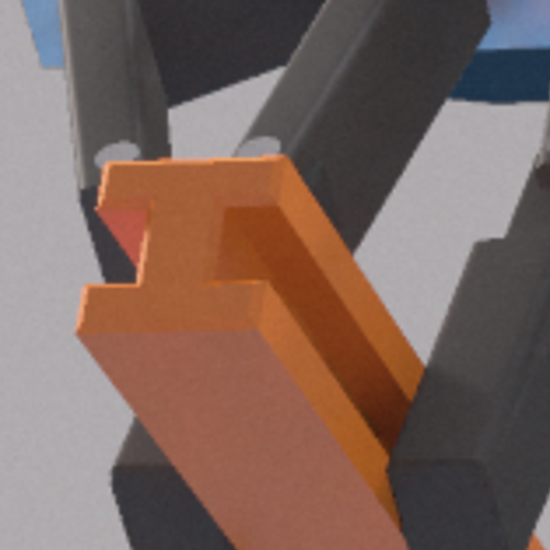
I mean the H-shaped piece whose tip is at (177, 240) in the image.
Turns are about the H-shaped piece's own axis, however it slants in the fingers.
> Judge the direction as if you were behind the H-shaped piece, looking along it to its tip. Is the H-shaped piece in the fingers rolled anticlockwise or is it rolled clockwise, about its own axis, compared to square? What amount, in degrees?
0 deg
